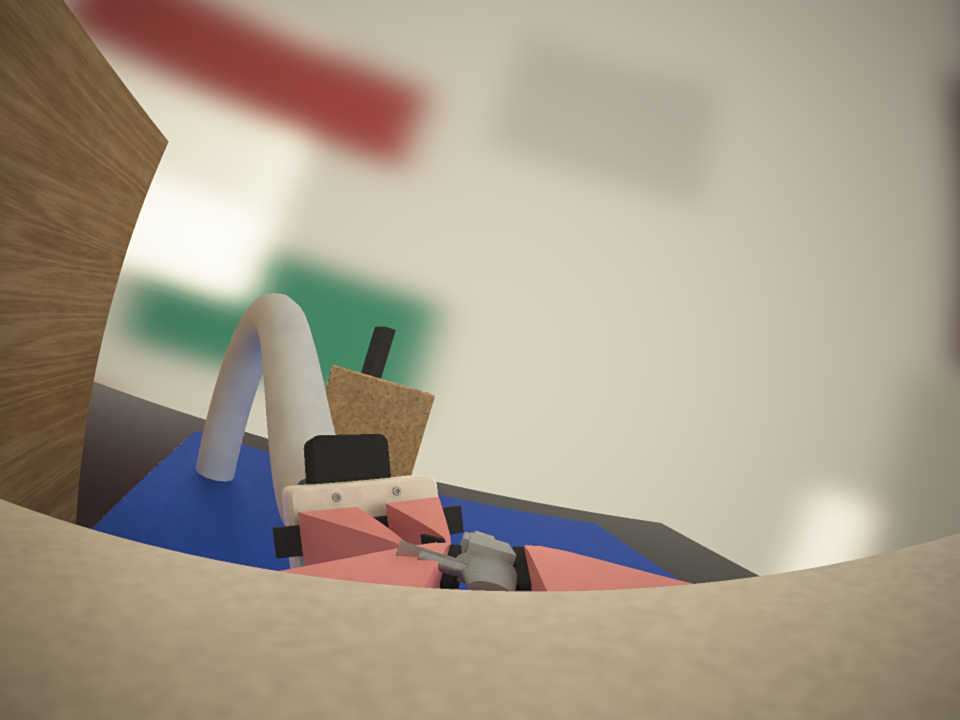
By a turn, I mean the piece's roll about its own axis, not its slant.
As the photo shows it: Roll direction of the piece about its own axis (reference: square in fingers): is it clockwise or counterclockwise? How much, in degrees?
15° clockwise
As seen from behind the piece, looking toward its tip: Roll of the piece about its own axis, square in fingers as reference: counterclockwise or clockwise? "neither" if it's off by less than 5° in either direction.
clockwise
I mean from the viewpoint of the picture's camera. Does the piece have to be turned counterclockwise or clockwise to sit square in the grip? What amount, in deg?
15° counterclockwise
